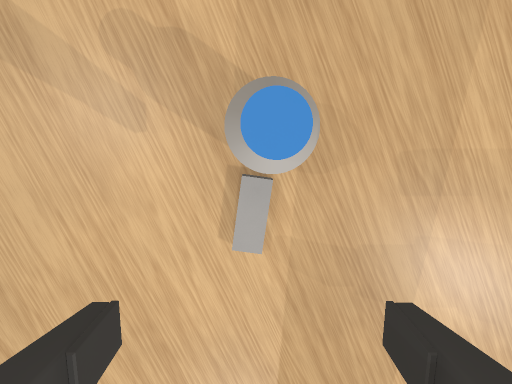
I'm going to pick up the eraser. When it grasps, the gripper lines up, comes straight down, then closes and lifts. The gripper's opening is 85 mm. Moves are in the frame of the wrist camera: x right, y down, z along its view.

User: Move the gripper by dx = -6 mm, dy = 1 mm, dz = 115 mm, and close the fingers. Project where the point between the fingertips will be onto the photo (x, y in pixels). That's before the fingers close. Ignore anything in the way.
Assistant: (245, 253)

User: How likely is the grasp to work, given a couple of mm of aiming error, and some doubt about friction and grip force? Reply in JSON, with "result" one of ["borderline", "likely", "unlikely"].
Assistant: {"result": "likely"}
